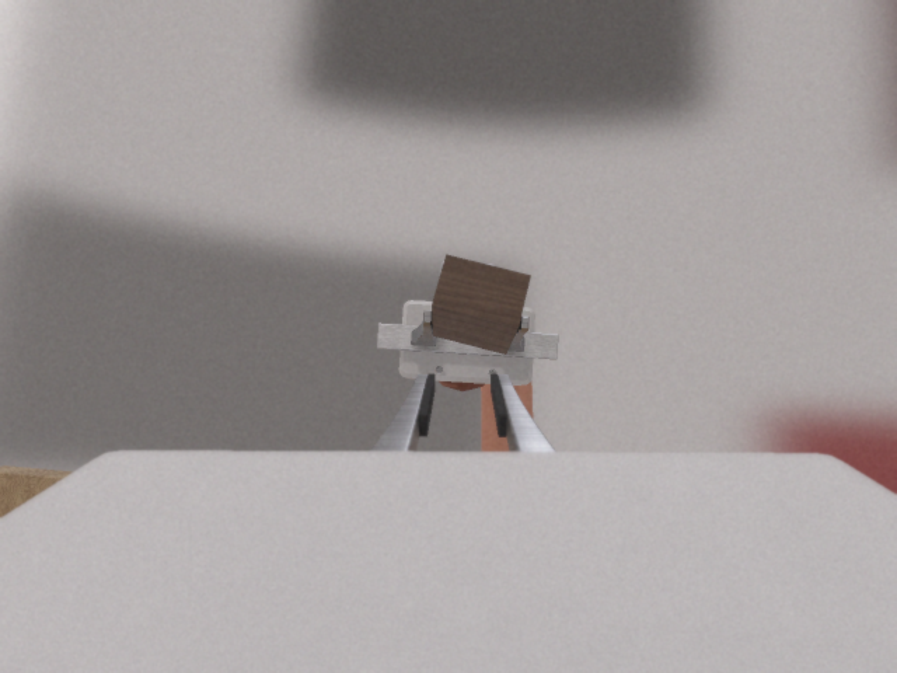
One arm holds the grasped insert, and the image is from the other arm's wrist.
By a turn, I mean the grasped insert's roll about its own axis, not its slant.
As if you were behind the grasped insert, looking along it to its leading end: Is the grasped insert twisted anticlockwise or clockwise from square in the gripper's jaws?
anticlockwise
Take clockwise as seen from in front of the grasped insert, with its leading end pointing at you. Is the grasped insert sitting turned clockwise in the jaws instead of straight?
yes
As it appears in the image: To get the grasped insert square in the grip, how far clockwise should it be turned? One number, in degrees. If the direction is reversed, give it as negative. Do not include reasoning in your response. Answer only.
-11.3
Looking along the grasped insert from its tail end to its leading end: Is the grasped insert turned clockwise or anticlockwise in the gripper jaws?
anticlockwise
